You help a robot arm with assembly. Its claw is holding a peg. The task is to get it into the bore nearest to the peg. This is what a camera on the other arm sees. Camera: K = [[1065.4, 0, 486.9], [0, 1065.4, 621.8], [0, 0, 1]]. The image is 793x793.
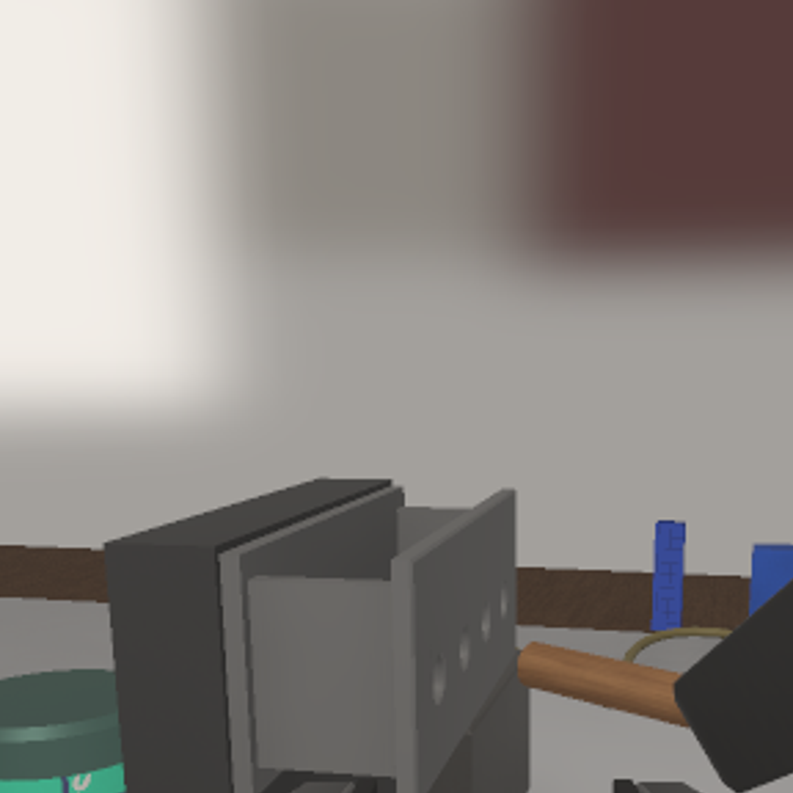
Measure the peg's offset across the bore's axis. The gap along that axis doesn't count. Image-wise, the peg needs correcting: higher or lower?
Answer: Lower
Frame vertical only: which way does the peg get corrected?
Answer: Toward the bottom
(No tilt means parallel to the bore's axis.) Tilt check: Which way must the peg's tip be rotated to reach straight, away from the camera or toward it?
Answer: The tip must be rotated 30° toward the camera.
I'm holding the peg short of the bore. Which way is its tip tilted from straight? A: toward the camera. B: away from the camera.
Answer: B
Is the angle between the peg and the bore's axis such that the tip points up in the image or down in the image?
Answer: Up
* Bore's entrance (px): [439, 678]
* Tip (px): [532, 664]
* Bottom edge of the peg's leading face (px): [528, 686]
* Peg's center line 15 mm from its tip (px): [627, 686]
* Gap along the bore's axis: 12 mm
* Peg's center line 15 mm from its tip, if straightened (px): [648, 670]
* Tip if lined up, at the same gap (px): [528, 683]
